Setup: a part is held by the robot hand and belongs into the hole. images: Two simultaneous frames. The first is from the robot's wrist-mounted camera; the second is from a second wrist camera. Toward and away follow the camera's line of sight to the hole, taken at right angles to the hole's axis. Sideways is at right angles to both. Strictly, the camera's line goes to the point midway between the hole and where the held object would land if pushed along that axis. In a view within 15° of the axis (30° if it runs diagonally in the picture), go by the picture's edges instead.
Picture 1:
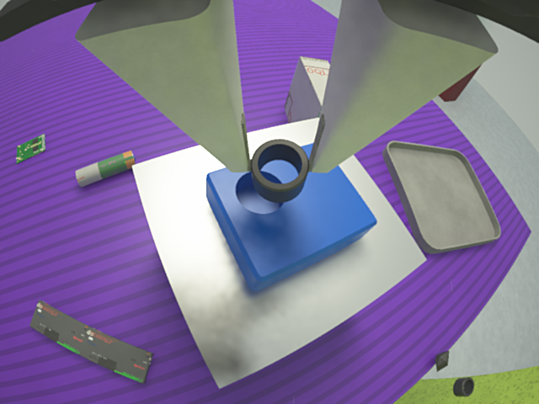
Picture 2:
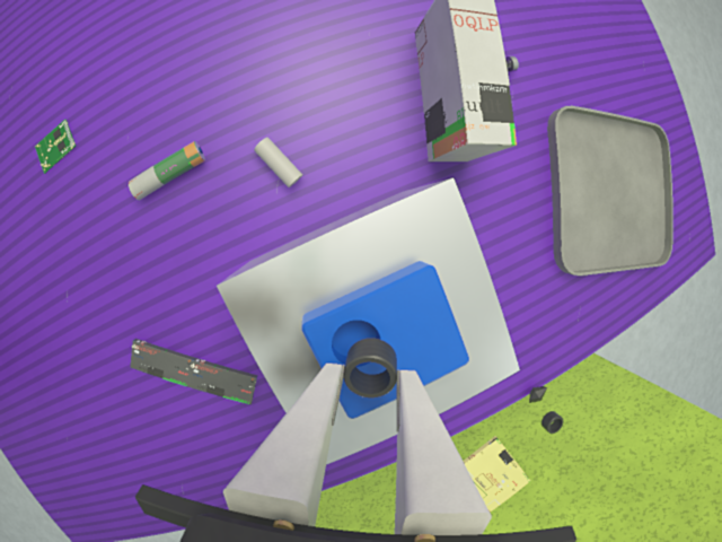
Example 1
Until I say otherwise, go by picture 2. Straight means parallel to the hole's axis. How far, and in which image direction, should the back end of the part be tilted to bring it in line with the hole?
16° to the right

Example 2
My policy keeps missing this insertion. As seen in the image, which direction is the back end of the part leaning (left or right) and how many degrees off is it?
Left, 16 degrees

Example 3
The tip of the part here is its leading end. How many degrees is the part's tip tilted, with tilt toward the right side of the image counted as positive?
16°

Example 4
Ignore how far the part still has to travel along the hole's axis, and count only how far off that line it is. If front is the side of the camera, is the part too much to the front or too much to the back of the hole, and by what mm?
Too much to the back, 4 mm.

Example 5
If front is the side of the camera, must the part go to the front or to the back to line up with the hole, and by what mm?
To the front, 4 mm.

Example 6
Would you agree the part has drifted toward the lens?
No

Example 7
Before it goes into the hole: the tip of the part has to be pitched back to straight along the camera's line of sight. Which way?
Away from the lens

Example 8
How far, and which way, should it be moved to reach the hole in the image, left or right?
4 mm left
